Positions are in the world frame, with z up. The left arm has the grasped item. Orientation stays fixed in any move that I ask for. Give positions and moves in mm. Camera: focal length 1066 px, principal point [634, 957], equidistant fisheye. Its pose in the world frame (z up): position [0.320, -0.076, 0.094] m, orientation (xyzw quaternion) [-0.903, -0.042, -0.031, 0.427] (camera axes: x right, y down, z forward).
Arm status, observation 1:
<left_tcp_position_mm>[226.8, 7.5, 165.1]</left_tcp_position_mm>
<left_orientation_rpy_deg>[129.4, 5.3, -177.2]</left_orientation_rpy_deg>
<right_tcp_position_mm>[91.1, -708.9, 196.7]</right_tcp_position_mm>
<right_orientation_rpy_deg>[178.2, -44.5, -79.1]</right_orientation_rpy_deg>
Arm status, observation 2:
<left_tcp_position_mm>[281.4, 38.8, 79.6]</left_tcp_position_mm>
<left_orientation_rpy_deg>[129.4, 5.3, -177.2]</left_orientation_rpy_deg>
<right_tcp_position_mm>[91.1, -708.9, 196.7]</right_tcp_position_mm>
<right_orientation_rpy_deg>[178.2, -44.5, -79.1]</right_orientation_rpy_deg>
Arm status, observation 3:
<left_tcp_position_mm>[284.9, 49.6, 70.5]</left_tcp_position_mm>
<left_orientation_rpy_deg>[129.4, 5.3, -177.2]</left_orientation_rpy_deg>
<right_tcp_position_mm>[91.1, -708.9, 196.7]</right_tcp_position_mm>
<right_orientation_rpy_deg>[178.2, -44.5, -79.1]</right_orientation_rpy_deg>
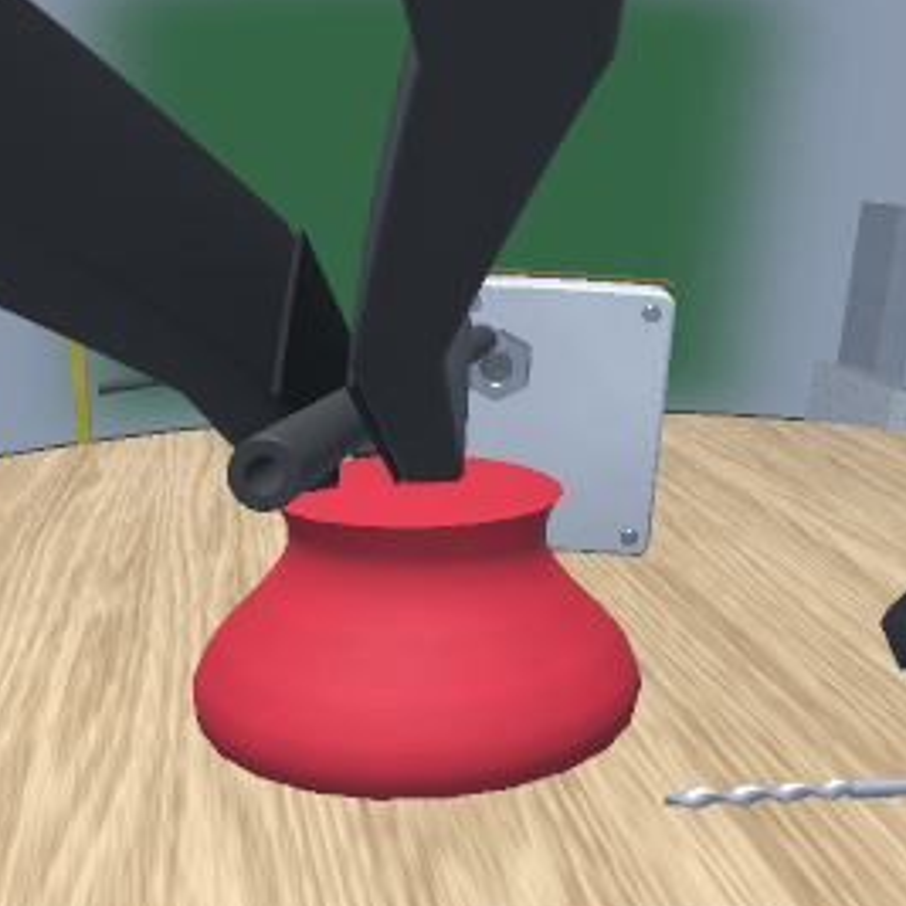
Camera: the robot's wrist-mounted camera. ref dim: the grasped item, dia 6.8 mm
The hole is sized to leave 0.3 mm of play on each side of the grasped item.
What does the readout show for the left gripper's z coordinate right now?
70.5
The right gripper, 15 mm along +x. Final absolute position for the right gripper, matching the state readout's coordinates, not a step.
[106.1, -708.9, 196.7]
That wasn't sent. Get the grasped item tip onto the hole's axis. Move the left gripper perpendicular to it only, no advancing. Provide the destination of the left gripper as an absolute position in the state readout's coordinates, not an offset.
[286.1, 49.7, 60.1]
